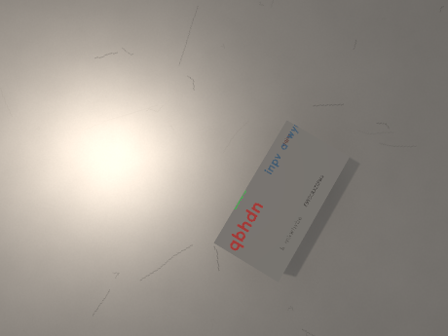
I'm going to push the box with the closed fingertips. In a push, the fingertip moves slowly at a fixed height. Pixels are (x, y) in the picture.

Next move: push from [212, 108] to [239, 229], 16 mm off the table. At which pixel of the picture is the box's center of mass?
[281, 198]

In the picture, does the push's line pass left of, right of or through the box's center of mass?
Left of it

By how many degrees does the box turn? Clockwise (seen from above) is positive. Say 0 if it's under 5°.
-21
